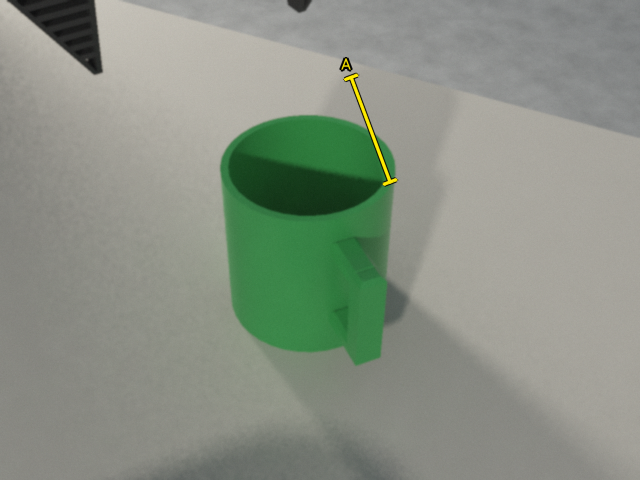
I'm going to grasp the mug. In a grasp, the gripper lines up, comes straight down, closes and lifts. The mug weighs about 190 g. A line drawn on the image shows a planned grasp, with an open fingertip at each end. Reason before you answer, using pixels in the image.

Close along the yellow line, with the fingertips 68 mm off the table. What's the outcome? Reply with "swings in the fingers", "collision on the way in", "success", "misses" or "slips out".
Open fingertips: (351, 77) and (390, 181)
Way in: a finger hits the mug at (393, 160).
Answer: collision on the way in
